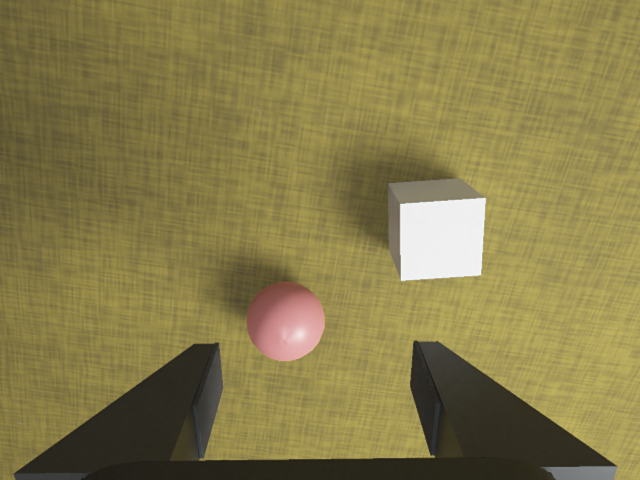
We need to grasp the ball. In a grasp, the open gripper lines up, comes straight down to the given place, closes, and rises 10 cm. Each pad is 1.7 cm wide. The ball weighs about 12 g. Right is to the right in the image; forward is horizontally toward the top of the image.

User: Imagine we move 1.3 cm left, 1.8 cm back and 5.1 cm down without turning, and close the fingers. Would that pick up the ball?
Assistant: Yes

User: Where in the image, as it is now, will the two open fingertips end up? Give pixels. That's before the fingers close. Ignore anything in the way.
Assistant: (216, 326) and (353, 325)
